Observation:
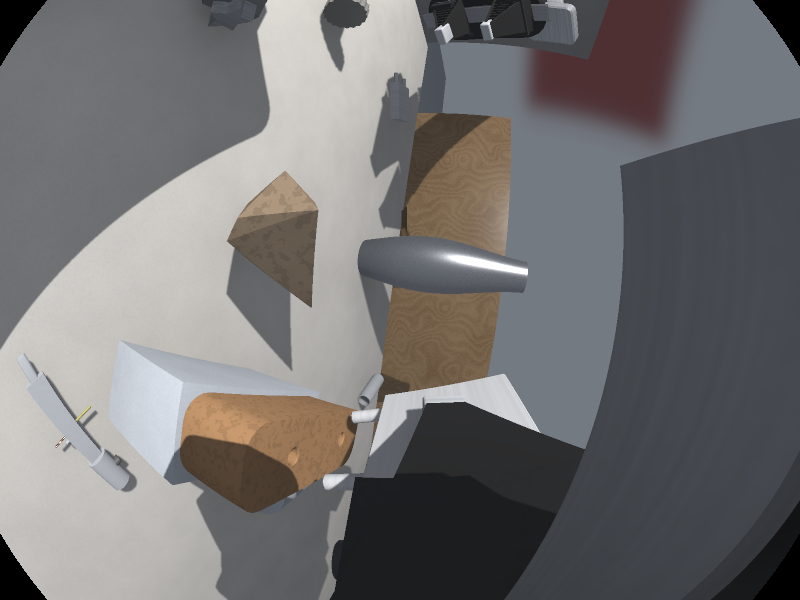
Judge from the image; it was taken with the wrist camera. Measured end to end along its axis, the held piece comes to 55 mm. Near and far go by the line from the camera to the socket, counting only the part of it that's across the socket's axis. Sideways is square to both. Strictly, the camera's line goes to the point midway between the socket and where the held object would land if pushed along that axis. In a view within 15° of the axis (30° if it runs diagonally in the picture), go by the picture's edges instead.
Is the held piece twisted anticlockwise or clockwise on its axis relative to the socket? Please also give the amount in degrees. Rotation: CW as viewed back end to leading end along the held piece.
Anticlockwise, 28°

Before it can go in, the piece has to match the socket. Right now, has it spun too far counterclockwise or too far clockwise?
counterclockwise

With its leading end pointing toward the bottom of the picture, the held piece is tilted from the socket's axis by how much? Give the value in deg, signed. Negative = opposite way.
20

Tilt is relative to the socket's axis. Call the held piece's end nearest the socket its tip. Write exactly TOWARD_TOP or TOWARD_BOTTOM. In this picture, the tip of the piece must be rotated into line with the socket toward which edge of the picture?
TOWARD_TOP

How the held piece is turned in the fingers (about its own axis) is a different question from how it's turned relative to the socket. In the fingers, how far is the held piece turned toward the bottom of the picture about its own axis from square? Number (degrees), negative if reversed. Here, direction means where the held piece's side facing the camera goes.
0
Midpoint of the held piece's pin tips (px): (340, 445)
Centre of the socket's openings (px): (321, 446)
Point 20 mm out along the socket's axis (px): (382, 465)
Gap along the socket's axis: 5.9 mm
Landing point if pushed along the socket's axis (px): (323, 439)
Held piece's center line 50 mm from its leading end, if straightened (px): (505, 480)
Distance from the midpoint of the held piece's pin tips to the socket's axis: 2.4 mm
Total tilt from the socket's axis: 20°
